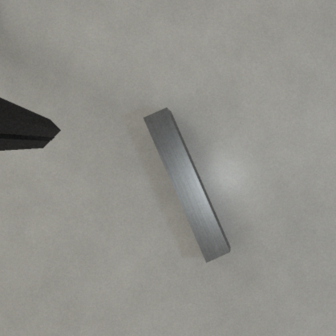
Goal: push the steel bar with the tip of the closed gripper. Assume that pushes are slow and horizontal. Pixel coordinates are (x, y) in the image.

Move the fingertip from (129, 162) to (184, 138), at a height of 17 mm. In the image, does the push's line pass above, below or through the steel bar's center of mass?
Above it

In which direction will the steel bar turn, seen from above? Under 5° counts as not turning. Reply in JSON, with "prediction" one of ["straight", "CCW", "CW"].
{"prediction": "CW"}
